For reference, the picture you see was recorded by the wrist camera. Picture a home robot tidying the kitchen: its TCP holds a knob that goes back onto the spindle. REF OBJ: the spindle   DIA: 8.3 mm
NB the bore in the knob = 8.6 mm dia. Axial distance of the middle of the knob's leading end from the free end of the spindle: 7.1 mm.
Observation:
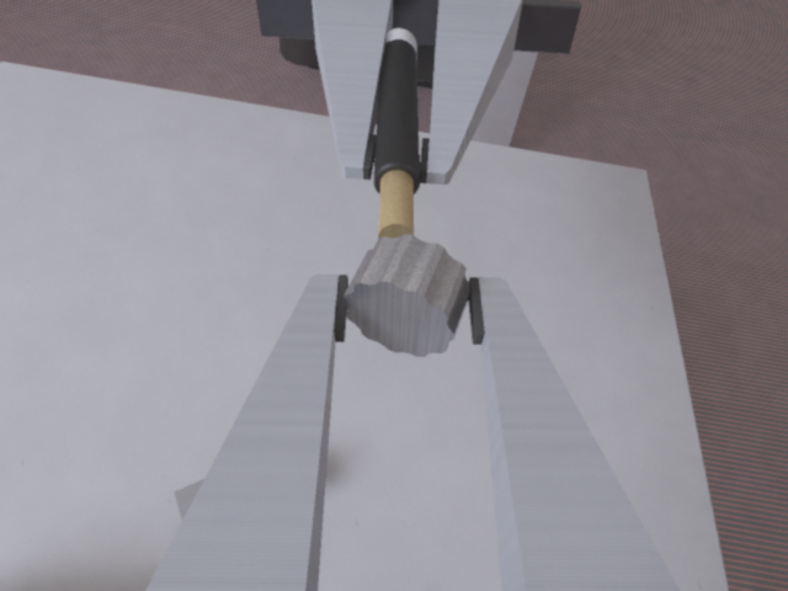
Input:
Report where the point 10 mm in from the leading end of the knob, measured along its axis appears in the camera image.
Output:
(403, 308)
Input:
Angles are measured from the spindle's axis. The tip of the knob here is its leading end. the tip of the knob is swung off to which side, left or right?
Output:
right
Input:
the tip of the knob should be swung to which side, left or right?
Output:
left
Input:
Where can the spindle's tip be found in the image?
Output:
(396, 237)
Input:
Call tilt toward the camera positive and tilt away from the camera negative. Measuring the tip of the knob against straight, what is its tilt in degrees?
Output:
+3.3°
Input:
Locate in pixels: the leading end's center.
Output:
(417, 275)
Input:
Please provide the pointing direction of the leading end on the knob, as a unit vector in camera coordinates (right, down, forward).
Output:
[0.34, -0.74, 0.57]
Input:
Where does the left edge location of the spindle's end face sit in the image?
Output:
(378, 237)
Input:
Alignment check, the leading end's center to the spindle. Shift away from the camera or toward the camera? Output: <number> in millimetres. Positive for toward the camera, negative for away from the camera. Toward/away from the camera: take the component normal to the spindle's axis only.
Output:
5
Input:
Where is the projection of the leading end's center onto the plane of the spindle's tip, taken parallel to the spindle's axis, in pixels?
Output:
(417, 253)
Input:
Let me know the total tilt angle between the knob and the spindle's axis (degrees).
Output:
19.7
